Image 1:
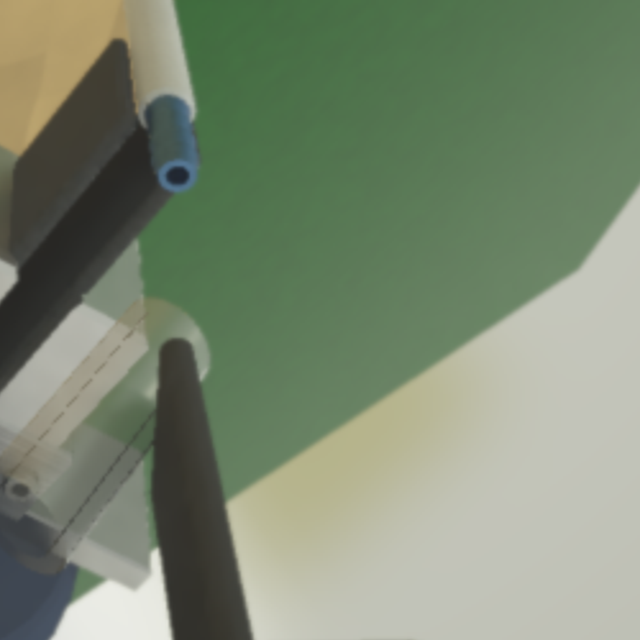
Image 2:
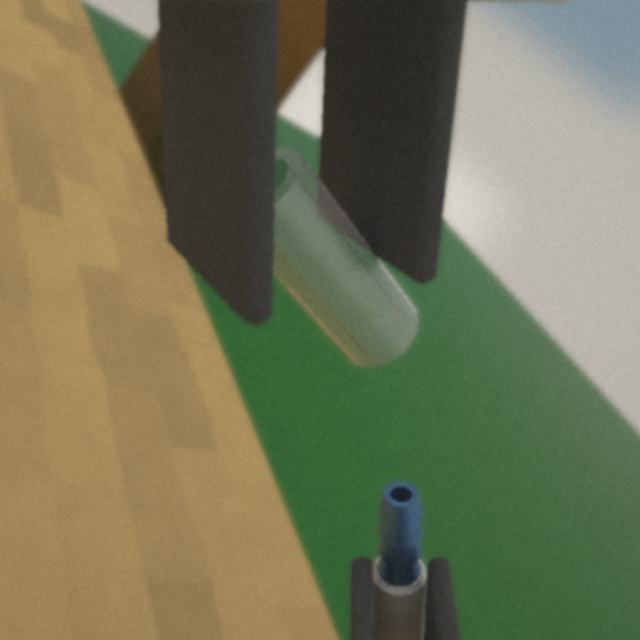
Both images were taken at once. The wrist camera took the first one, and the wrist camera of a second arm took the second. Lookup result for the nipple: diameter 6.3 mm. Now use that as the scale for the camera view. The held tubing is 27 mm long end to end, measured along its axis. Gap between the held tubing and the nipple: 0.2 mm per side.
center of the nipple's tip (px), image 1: [177, 175]
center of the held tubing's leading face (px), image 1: [168, 338]
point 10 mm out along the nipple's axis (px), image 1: [186, 228]
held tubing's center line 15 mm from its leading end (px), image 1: [92, 433]
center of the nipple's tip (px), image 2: [401, 494]
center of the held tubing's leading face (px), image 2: [382, 333]
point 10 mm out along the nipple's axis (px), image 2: [402, 435]
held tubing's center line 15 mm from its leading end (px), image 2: [319, 256]
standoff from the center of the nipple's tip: 27.0 mm
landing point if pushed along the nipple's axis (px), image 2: [380, 506]
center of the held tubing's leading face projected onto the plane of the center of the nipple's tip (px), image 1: [147, 178]

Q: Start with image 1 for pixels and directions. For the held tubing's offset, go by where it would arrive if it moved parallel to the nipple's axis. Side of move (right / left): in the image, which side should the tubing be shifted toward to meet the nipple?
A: Right

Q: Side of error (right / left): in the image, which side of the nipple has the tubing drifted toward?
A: Left

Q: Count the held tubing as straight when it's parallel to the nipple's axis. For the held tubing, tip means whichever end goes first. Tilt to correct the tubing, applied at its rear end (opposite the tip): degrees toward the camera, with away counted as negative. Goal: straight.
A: -7°

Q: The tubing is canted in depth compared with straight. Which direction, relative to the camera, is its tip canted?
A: Away from the camera

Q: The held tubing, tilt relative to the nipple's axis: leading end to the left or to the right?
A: right

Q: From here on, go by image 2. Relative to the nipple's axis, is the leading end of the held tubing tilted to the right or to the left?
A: right

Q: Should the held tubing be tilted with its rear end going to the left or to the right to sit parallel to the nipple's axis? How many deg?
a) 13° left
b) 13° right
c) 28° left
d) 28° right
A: d
